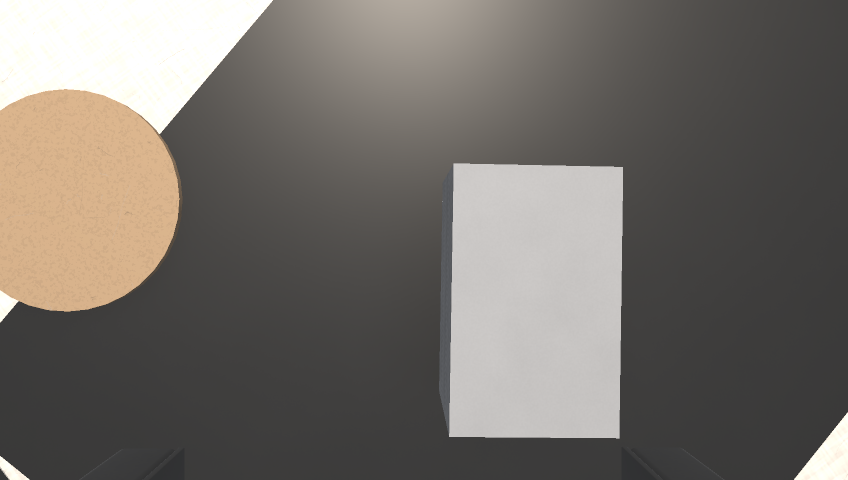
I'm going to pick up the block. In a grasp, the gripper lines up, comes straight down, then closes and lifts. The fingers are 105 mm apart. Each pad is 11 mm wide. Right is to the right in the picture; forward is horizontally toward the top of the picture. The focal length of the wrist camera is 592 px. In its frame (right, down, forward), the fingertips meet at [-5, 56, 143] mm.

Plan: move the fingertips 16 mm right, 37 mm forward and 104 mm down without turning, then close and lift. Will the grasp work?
No.

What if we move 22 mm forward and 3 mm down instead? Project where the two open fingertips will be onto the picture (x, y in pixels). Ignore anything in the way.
[189, 376] and [616, 377]

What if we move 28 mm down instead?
[221, 432] and [586, 432]

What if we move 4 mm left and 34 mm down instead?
[214, 427] and [567, 427]

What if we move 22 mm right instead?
[275, 470] and [708, 468]

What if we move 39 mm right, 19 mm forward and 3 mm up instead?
[348, 391] and [785, 391]

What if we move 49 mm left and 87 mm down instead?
[139, 385] and [413, 385]

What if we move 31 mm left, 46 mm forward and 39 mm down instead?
[130, 271] and [475, 273]
